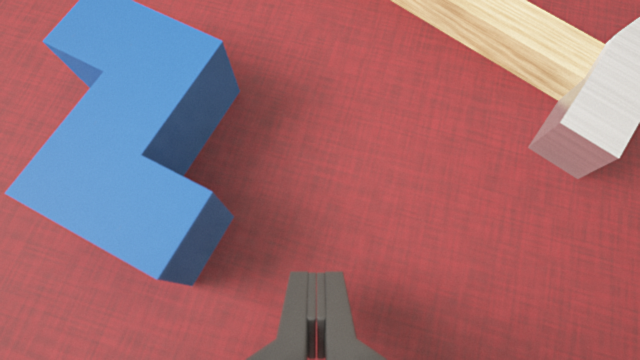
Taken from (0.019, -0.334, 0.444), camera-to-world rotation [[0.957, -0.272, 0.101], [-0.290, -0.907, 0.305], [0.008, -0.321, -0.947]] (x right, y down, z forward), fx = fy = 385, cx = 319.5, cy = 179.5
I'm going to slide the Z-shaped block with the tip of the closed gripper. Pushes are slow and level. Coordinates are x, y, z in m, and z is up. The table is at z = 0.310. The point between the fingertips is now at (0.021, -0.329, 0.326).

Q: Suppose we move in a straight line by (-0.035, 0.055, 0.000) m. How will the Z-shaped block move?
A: It slides along with almost no turn.

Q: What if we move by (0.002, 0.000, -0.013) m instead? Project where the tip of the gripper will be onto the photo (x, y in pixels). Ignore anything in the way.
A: (322, 291)
